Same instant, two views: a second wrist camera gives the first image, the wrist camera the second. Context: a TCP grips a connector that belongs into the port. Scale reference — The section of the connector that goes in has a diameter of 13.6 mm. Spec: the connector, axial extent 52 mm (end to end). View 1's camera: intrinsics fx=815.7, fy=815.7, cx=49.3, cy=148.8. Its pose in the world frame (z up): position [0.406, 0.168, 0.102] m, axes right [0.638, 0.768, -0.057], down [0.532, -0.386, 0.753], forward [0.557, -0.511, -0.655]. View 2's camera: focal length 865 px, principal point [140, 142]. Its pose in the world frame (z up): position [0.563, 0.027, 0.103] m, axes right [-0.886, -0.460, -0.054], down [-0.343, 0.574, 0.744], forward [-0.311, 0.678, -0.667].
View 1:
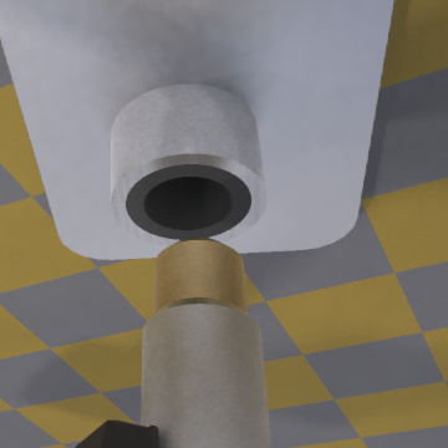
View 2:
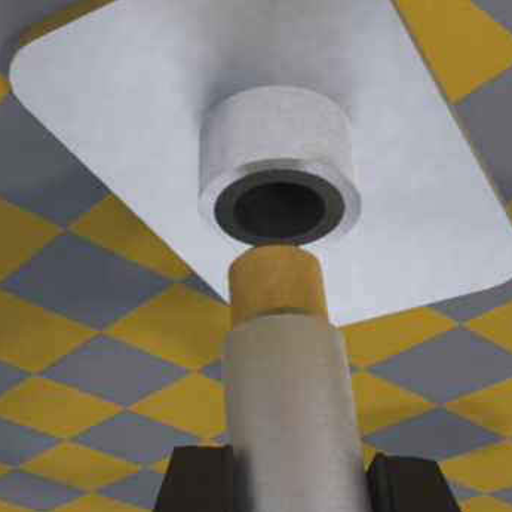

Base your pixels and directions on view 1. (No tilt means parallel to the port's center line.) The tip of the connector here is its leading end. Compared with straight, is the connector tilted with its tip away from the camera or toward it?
It's tilted with its tip away from the camera.
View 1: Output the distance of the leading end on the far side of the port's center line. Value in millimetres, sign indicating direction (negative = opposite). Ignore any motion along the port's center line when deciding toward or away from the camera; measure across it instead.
1
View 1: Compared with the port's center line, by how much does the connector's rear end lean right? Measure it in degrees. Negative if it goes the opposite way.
-2
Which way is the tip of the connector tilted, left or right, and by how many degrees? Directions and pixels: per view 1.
Right, 2 degrees
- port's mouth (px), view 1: [188, 204]
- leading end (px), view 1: [198, 255]
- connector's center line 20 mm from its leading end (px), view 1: [202, 373]
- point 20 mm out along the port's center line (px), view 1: [195, 313]
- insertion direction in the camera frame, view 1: [0.06, -0.75, 0.66]
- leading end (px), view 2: [272, 260]
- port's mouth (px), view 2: [278, 210]
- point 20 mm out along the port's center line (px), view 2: [286, 324]
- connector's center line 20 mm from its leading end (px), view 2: [286, 386]
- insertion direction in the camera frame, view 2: [0.05, -0.74, 0.67]
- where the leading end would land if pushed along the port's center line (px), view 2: [270, 209]
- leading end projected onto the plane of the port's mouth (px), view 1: [194, 207]
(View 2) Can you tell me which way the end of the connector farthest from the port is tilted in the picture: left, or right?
Right
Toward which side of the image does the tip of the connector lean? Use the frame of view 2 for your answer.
Left
